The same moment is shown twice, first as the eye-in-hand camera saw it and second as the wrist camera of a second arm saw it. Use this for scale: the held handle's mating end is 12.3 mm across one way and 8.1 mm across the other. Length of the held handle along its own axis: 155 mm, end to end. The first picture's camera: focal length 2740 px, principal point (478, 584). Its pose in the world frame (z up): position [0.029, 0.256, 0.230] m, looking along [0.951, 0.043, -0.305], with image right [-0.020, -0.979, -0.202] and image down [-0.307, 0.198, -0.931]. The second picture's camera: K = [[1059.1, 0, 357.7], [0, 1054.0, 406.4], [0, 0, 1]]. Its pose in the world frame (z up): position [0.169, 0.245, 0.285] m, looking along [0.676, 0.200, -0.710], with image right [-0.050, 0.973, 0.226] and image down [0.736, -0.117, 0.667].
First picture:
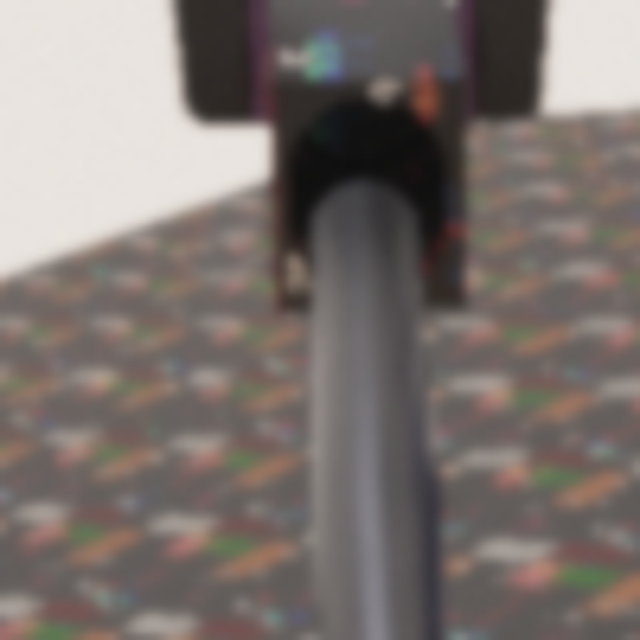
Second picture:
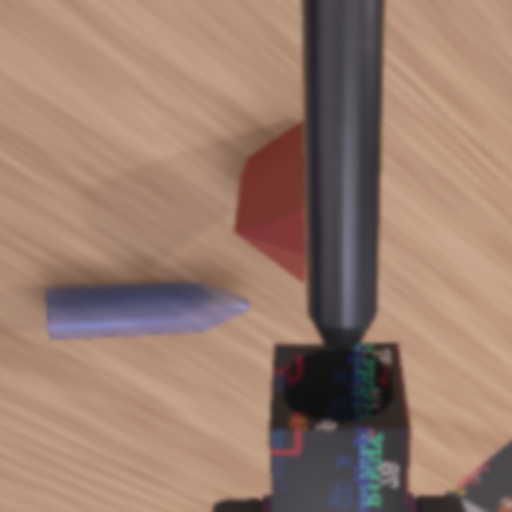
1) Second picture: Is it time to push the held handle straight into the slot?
Yes. It's lined up and straight, so guide it straight in.
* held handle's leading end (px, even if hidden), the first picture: (364, 239)
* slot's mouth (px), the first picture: (368, 198)
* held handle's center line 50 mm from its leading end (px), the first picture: (378, 517)
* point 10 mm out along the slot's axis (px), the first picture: (371, 242)
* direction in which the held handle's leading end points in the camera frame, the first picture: [-0.05, -0.47, 0.88]
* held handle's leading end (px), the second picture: (341, 332)
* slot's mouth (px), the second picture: (338, 383)
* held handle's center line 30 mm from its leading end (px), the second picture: (342, 74)
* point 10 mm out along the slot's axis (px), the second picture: (338, 308)
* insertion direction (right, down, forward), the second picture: [-0.01, 0.84, 0.54]
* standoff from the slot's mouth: 6.3 mm
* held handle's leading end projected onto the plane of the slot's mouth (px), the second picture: (341, 378)
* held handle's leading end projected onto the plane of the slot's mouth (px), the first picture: (363, 211)
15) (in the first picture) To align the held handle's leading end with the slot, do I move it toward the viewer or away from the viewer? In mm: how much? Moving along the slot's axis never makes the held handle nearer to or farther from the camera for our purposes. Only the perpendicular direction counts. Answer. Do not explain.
toward, 1.1 mm
